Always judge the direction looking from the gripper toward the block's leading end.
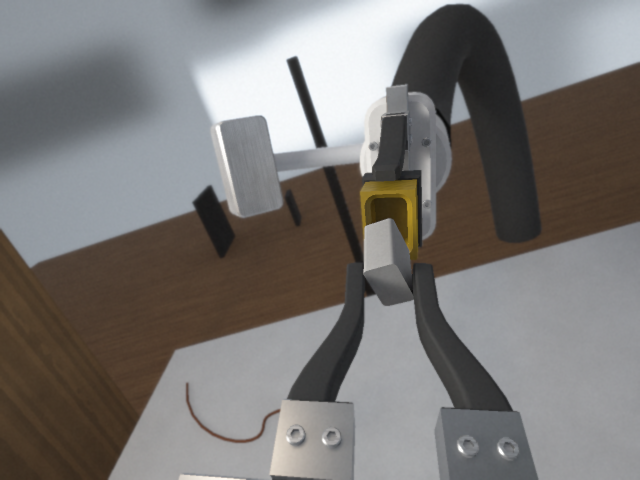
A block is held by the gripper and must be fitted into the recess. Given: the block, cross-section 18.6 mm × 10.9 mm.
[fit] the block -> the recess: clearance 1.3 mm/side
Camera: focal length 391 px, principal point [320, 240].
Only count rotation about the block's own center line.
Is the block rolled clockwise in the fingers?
No
